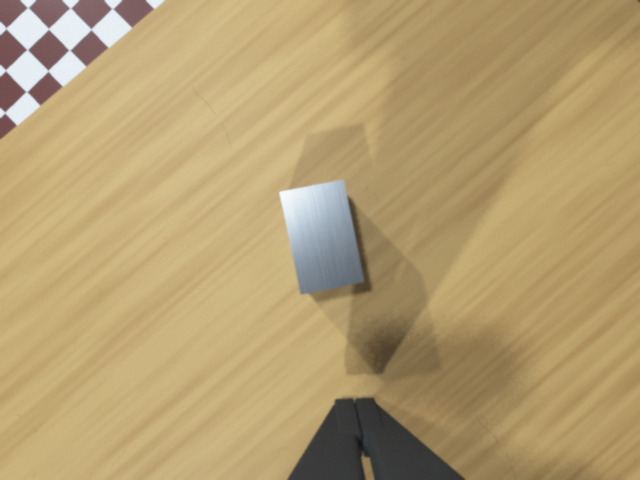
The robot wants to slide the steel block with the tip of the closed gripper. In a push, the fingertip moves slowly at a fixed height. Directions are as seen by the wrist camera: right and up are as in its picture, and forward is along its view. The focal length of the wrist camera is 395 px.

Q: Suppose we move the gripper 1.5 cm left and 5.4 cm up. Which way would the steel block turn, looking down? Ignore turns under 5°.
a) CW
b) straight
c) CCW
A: a
